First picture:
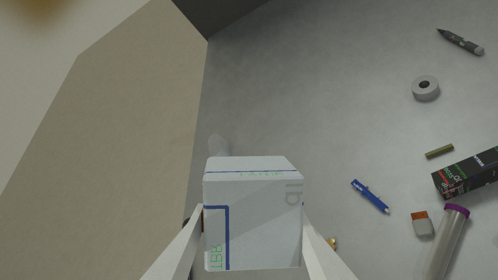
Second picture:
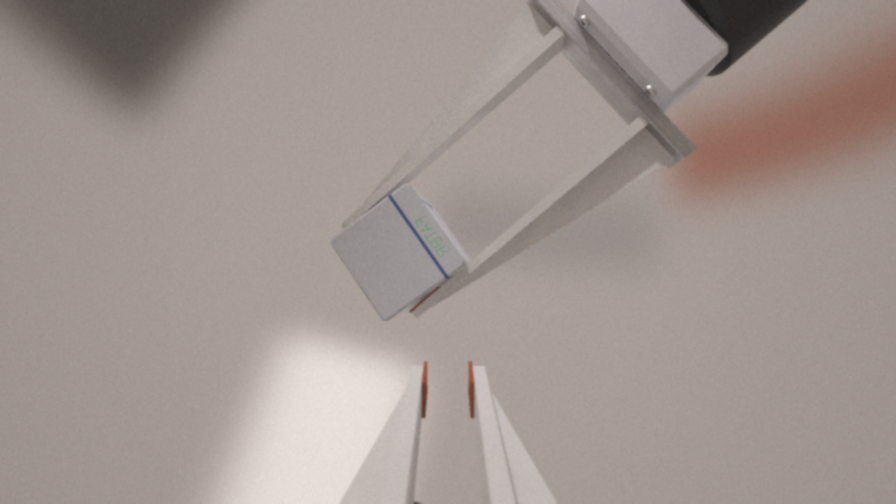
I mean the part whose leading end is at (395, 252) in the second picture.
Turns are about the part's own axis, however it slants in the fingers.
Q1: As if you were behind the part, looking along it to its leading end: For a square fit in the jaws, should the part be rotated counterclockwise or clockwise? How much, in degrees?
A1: clockwise, 5 degrees
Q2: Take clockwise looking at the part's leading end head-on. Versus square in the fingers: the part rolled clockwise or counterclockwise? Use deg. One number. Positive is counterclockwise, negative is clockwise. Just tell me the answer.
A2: -5
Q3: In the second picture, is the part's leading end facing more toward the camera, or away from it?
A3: toward
